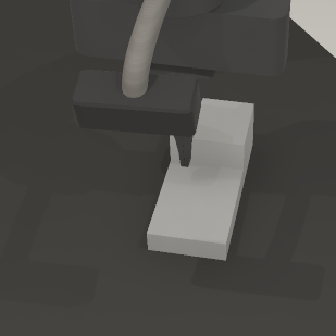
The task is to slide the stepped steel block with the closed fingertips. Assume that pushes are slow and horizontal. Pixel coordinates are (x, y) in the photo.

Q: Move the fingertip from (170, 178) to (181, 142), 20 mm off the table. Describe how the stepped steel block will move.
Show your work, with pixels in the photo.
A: In the photo, it goes mostly up.
The center of mass is at (207, 165).
The push's line passes left of the center of mass.
Pushing up, left of the center of mass, turns it clockwise.
Answer: It slides, and turns clockwise by about 20° (seen from above).
